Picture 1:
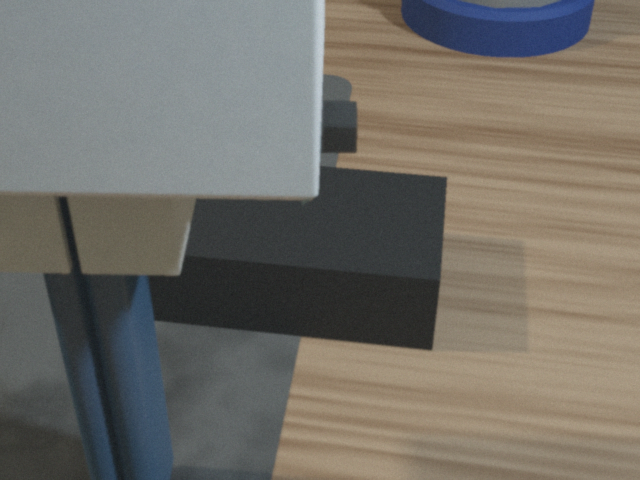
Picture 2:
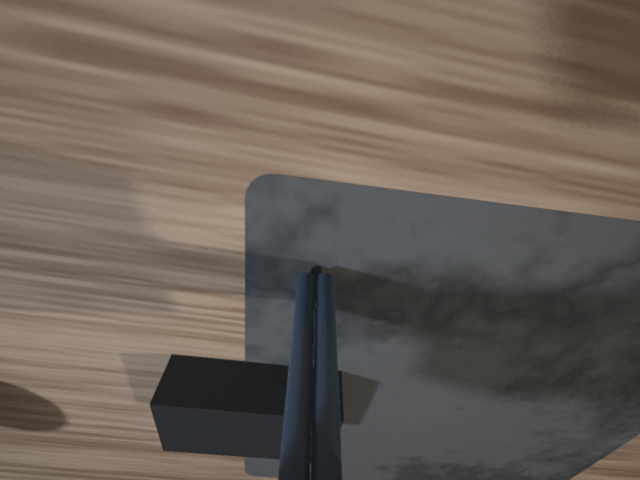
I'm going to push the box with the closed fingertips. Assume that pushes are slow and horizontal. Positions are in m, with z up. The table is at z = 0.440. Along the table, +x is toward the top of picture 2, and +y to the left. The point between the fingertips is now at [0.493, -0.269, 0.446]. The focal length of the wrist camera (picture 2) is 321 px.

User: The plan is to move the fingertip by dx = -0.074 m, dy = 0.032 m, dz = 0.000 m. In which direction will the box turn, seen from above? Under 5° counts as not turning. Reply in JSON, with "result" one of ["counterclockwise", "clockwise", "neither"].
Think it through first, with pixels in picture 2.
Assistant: The push goes from [315, 292] to [258, 388].
In picture 2, it goes mostly down.
The center of mass is at [252, 410]. Projected to the push's height, it's at [254, 397].
The push's line passes through the center of mass.
Pushing down, through the center of mass, slides it with almost no turn.
Answer: {"result": "neither"}

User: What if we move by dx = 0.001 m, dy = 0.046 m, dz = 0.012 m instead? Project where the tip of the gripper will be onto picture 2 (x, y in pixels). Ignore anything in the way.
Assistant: [196, 312]

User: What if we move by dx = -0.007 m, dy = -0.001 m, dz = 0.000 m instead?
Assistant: [318, 303]
